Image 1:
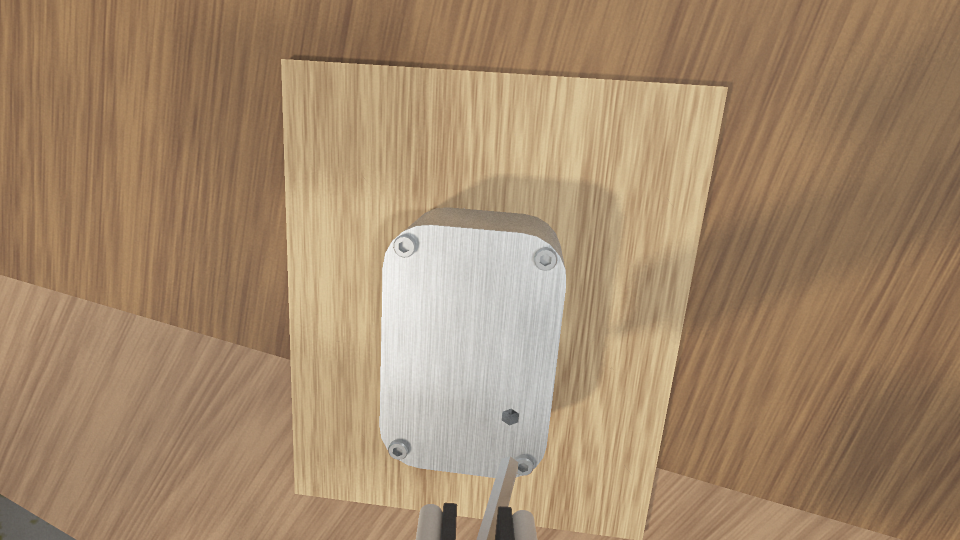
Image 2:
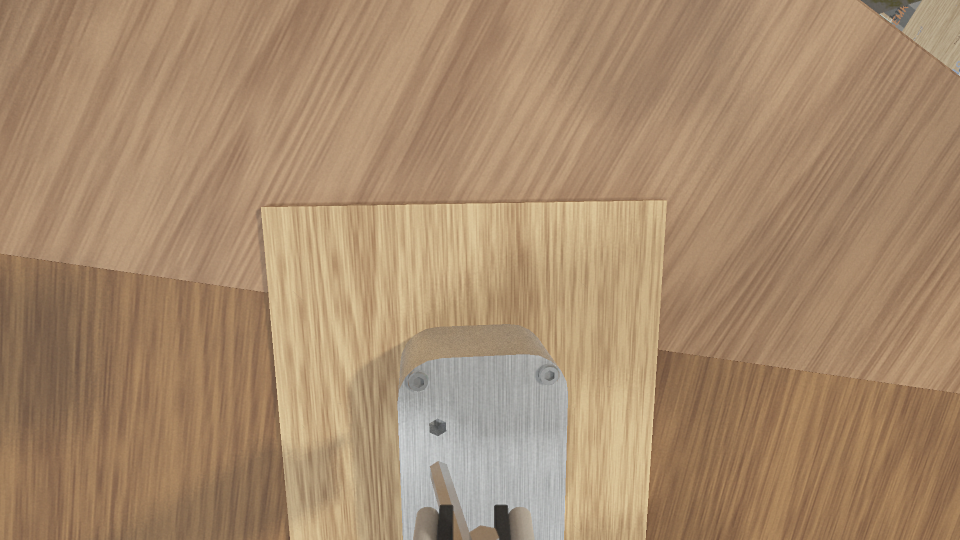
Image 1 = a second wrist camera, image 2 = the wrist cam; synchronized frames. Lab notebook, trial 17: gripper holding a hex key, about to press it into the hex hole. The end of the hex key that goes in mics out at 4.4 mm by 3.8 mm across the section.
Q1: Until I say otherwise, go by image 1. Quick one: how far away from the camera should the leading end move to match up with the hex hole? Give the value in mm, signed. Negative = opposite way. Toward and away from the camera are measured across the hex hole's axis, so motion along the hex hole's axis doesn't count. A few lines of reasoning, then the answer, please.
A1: Image 1: leading end at (509, 464), hex hole at (510, 417)
Image 2: leading end at (438, 469), hex hole at (437, 427)
Let g be the gap along the axis, d the offset away from image 1's camera, and s the offset to the right in image 1
s ≈ 0.7 mm
In image 1 it looks 10.1 mm out along the axis: 0.51 g + 0.86 d = 10.1
In image 2 it looks 8.9 mm out along the axis: 0.46 g - 0.88 d - 0.04 s = 8.9
Solving: g = 19.6 mm, d = 0.1 mm
Final answer: -0.1

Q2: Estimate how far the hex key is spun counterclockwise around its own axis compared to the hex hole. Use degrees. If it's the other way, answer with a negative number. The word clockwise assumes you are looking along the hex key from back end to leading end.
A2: 0

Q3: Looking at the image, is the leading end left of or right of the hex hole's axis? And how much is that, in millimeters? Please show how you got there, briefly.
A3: Leading end at (509, 464), hex hole at (510, 417)
Gap along the axis ≈ 19.5 mm
Pushed straight in, it lands at (513, 417)
Its miss has a component of 2.8 px right
Scale that way ≈ 3.9 px/mm
Offset = 2.8 / 3.9 = 0.7 mm
Final answer: Right, 0.7 mm

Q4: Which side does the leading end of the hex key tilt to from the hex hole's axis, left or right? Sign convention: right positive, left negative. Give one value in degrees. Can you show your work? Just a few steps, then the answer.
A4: Leading end at (509, 464)
20 mm back along its center line: (491, 527)
If it were straight, that would be at (504, 529)
The difference has a component of 13.0 px left
At about 5.35 px/mm, that's 13.0 / 5.35 = 2.4 mm
Its back end leans asin(2.4 / 20) = 7° that way, so its leading end points right
Final answer: +7
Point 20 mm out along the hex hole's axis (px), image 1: (506, 464)
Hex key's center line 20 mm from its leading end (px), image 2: (455, 526)
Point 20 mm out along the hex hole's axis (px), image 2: (441, 470)
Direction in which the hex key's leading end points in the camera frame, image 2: [-0.23, -0.19, 0.95]
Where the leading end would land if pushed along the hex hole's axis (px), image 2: (434, 427)
